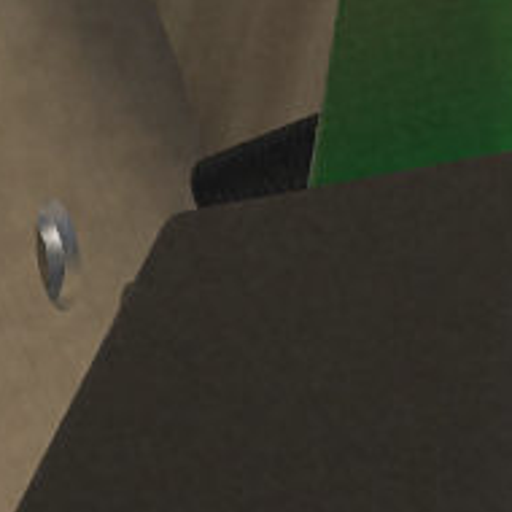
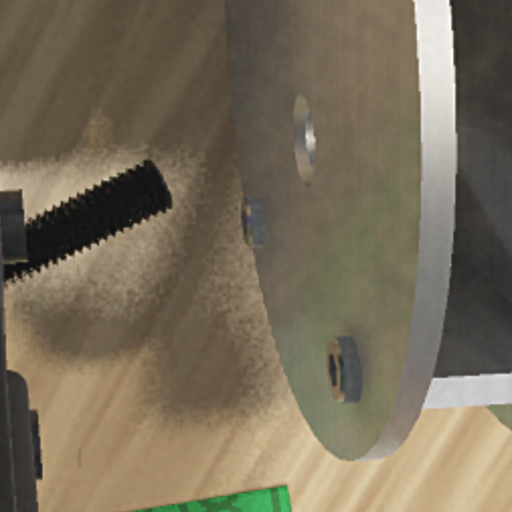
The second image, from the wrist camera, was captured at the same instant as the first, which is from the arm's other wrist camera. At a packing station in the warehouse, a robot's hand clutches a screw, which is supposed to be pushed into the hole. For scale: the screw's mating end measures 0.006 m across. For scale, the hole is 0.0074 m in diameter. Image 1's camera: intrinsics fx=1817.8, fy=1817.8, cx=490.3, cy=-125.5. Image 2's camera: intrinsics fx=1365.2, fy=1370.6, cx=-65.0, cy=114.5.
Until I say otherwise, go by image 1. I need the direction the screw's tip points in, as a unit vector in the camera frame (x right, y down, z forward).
[-0.83, 0.37, 0.42]

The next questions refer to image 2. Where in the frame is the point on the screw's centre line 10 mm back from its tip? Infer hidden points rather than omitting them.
(74, 225)

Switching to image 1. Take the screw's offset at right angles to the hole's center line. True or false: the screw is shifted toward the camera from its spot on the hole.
True

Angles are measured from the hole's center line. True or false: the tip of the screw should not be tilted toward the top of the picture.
False

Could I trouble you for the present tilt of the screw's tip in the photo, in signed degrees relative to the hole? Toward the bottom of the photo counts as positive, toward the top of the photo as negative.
+8°

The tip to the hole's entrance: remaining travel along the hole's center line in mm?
14.8 mm

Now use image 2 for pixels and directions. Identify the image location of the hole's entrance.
(303, 140)

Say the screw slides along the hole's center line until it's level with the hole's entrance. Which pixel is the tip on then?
(304, 172)

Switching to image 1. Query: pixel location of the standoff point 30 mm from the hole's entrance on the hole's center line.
(398, 192)

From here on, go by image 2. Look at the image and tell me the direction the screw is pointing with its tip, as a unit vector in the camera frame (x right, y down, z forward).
[0.90, -0.43, 0.06]

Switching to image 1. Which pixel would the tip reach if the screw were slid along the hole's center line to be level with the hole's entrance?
(44, 223)

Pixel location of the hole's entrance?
(58, 254)

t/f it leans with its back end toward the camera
true

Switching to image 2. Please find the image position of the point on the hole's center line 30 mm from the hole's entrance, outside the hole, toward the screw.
(12, 161)

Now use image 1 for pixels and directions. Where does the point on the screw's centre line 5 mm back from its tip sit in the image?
(258, 174)

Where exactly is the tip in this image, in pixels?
(212, 192)

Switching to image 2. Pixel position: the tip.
(160, 183)
